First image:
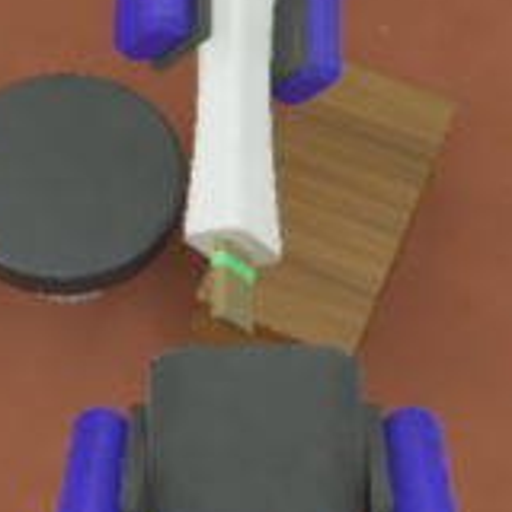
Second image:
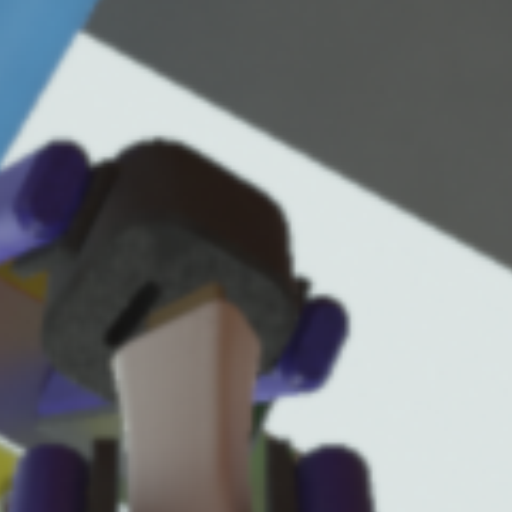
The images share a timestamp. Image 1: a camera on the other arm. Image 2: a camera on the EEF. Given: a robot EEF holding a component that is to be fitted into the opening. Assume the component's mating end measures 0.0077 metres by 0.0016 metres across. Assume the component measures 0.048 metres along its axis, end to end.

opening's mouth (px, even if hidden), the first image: (218, 369)
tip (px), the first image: (232, 326)
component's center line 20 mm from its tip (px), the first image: (234, 149)
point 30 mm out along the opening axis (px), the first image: (219, 90)
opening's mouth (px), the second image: (132, 315)
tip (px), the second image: (185, 304)
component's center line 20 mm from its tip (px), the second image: (188, 431)
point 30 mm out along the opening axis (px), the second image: (122, 511)
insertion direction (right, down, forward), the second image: [0.03, -0.46, 0.89]
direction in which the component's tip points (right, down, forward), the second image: [0.02, -0.46, 0.89]
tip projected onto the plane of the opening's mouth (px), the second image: (185, 269)
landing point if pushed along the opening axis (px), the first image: (232, 386)
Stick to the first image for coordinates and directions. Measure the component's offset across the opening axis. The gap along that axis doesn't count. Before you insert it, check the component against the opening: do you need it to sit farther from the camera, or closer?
Closer
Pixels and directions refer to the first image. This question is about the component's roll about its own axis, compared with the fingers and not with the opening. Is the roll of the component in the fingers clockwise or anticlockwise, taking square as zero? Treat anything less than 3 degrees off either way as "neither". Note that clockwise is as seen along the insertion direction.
anticlockwise
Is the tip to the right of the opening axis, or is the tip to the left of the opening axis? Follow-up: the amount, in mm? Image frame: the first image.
1 mm right
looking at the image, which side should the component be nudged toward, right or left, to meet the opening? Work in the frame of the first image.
left
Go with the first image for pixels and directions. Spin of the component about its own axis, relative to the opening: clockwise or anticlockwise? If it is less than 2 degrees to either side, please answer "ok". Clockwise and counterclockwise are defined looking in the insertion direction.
clockwise
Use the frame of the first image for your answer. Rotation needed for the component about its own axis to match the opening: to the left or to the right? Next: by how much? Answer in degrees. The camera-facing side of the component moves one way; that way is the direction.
25 degrees right
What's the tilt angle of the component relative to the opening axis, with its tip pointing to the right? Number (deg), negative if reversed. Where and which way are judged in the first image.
0
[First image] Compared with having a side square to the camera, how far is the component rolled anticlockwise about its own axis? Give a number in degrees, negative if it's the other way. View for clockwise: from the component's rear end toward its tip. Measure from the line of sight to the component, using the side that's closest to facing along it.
-26
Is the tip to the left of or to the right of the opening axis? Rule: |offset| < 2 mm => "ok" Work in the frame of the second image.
right
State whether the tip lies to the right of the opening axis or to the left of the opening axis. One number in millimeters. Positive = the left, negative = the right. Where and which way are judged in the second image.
-5
